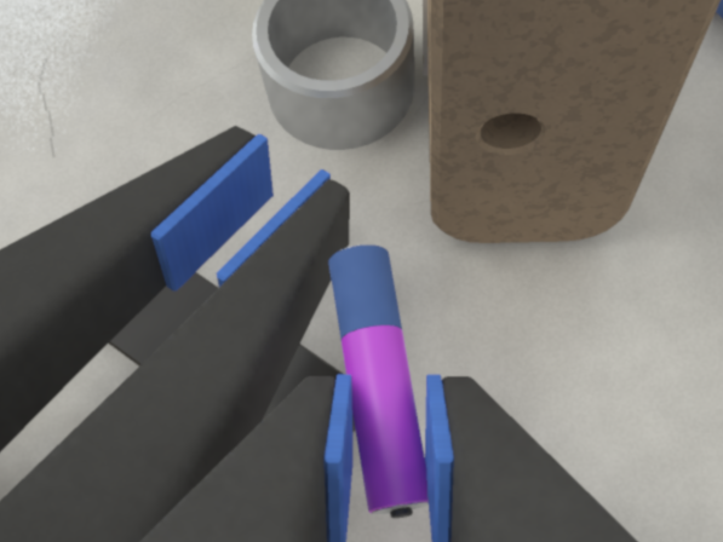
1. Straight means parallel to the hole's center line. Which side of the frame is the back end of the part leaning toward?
Right
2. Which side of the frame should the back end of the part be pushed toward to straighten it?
Left
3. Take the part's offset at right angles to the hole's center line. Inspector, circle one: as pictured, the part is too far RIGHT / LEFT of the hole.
Left
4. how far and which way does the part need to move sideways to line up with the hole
27.2 mm right
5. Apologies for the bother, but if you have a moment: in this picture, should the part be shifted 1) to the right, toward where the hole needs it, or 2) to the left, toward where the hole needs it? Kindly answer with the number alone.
1
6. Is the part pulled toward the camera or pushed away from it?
pulled
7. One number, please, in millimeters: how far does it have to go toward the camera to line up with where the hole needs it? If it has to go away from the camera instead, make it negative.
-2.8 mm
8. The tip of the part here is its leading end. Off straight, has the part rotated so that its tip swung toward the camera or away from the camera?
Toward the camera
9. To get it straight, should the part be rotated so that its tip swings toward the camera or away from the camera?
Away from the camera
